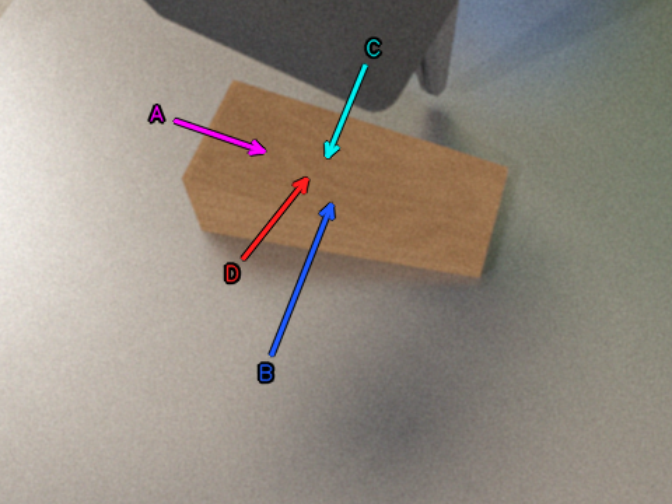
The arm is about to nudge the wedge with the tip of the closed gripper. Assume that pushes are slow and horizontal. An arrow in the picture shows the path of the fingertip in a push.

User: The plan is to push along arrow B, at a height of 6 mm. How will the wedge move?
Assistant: It slides, and turns counterclockwise by about 10° (seen from above).
